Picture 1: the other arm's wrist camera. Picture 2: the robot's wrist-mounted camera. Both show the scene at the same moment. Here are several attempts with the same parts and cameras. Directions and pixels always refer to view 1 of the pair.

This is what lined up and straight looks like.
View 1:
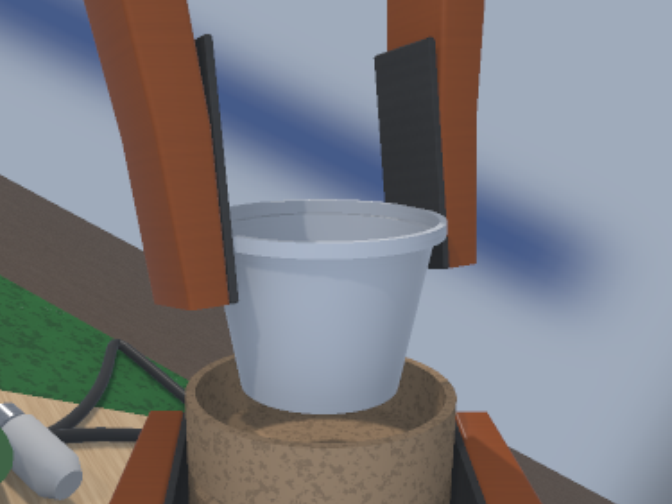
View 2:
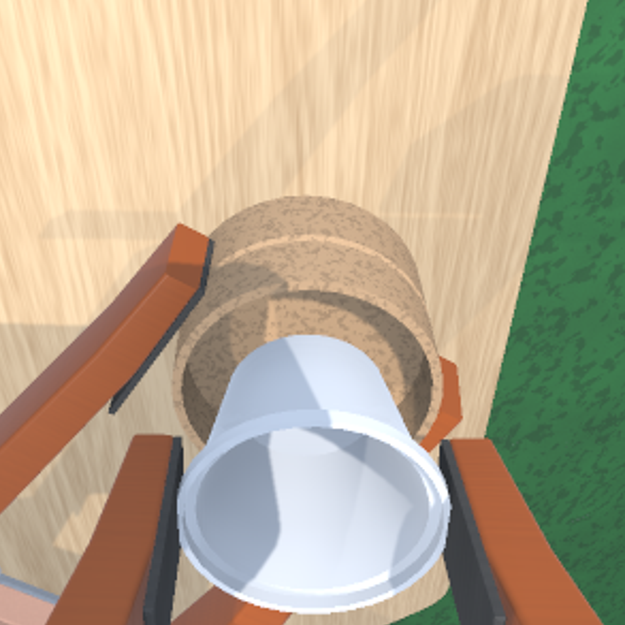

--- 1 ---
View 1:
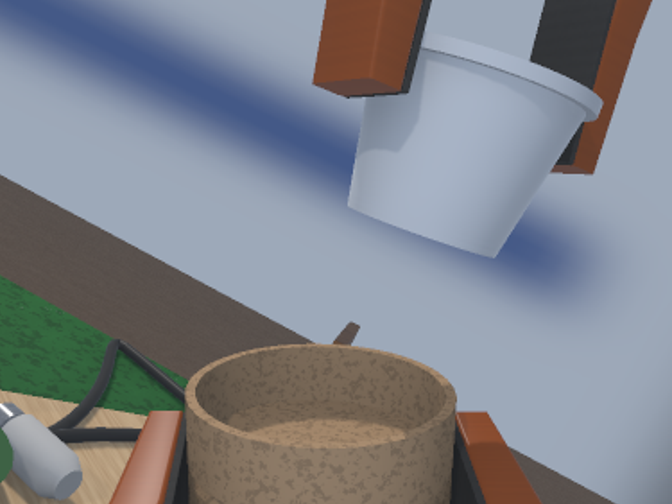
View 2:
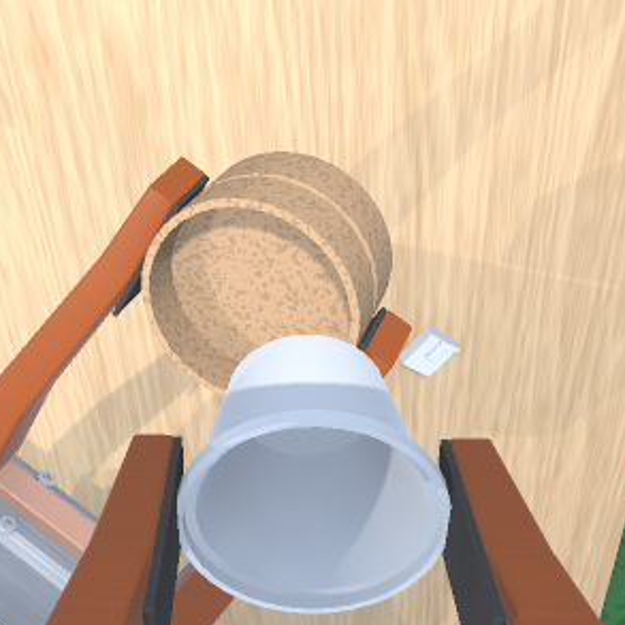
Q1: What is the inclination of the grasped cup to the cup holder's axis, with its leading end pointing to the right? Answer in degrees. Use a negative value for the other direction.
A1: -19
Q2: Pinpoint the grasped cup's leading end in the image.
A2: (420, 230)

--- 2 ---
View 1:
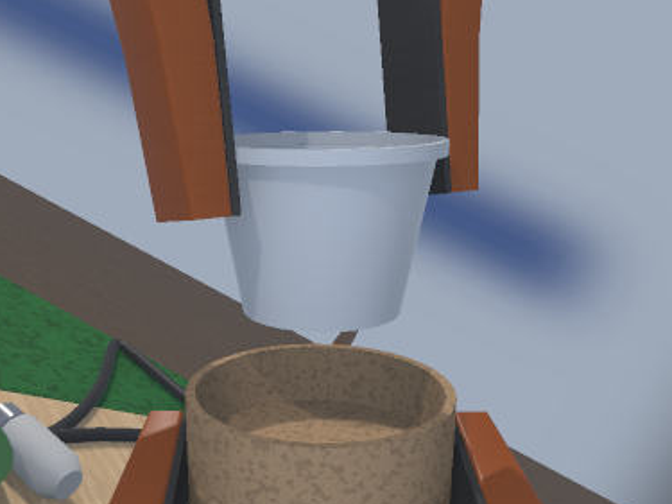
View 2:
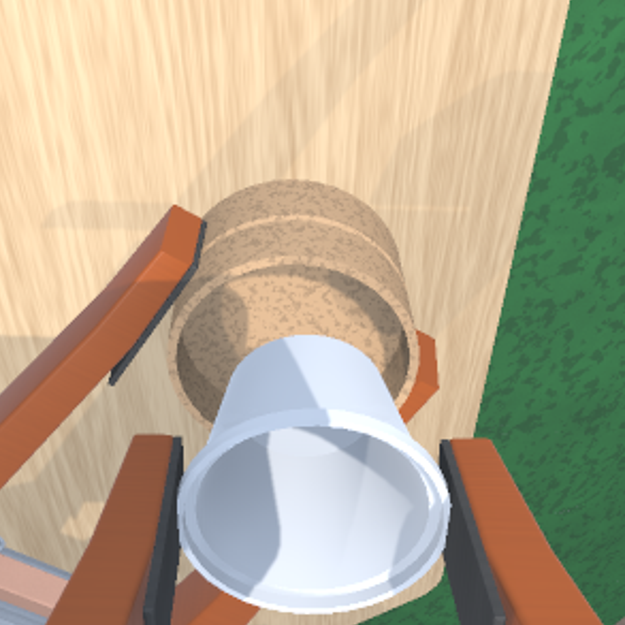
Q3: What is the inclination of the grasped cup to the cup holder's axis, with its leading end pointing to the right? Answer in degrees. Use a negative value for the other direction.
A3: 0
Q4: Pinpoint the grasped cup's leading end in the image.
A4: (321, 308)

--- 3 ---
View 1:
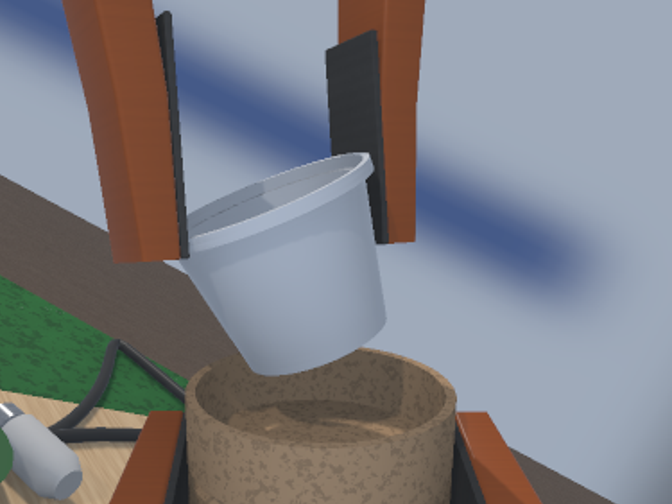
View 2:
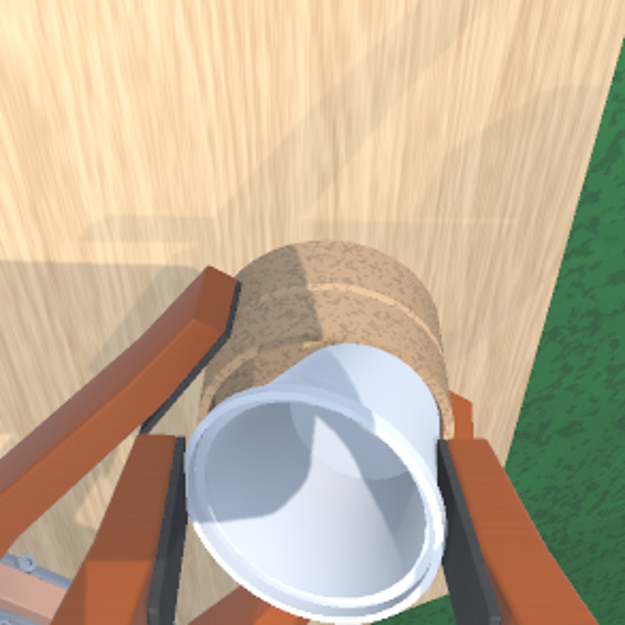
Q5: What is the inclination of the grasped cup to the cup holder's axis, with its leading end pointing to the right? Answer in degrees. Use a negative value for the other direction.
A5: +21
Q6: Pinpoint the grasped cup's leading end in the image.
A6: (317, 339)

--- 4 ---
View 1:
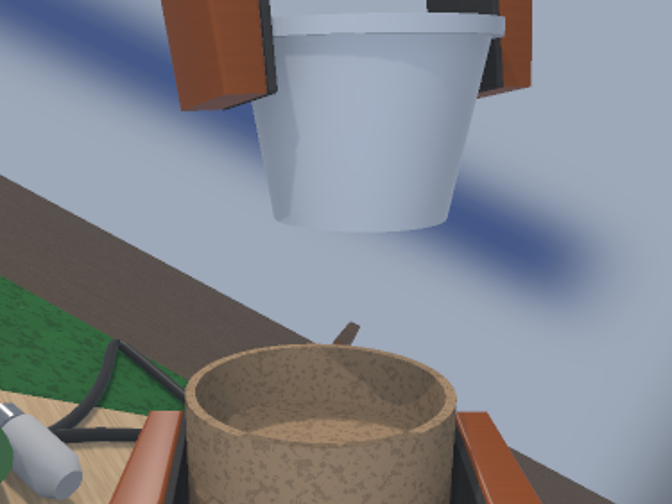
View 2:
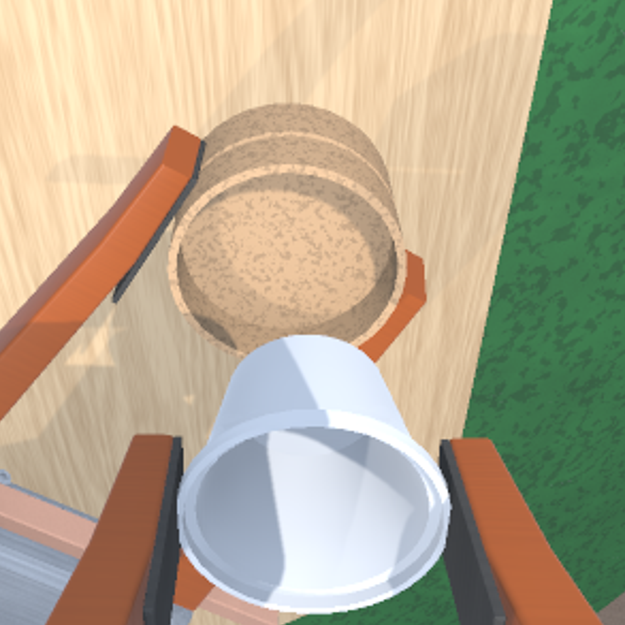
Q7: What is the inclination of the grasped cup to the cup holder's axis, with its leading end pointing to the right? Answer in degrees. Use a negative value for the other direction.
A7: 0
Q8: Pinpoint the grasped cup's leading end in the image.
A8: (359, 216)
